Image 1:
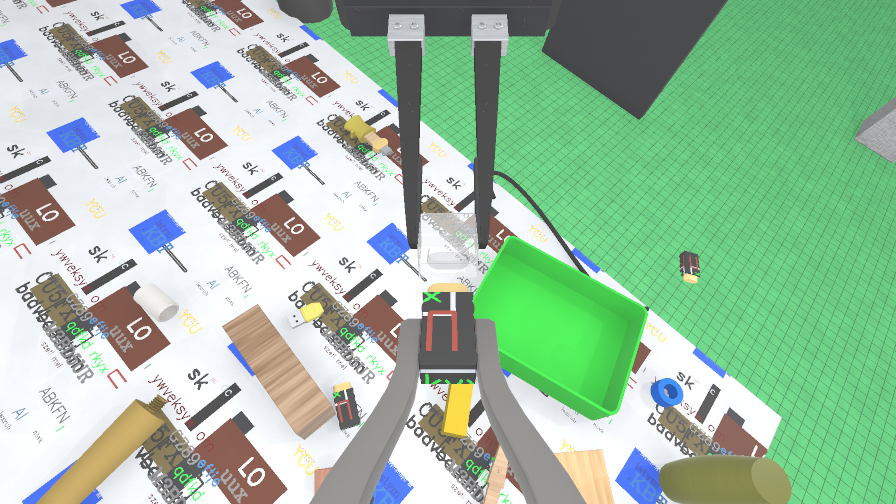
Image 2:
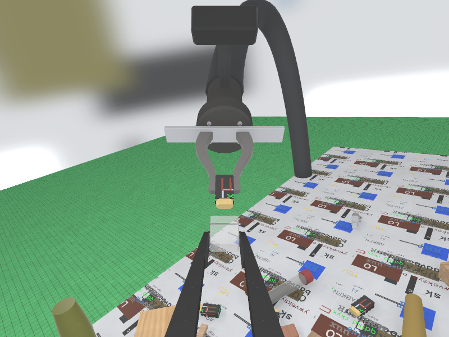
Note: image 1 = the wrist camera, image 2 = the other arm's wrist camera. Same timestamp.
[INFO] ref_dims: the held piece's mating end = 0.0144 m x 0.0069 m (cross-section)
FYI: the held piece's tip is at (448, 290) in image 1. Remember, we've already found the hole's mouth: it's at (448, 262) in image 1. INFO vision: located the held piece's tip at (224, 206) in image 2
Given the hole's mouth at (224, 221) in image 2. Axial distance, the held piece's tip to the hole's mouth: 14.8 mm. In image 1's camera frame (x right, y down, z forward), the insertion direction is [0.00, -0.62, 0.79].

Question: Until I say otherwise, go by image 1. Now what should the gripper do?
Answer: It's lined up and straight, so guide it straight in.
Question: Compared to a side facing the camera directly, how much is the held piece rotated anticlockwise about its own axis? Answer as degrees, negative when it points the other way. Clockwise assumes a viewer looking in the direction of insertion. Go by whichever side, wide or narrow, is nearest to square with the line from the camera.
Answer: 0.0
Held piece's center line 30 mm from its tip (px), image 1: (448, 362)
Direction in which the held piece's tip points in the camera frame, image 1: [0.00, -0.62, 0.79]
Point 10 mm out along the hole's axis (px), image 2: (224, 211)
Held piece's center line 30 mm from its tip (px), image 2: (224, 181)
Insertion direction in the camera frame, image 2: [0.00, 0.69, -0.73]
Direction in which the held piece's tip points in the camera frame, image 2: [0.00, 0.69, -0.73]
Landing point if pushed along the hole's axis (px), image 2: (224, 221)
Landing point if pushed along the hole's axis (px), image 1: (448, 262)
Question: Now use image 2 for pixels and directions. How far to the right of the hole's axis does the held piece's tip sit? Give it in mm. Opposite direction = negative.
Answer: 0.0
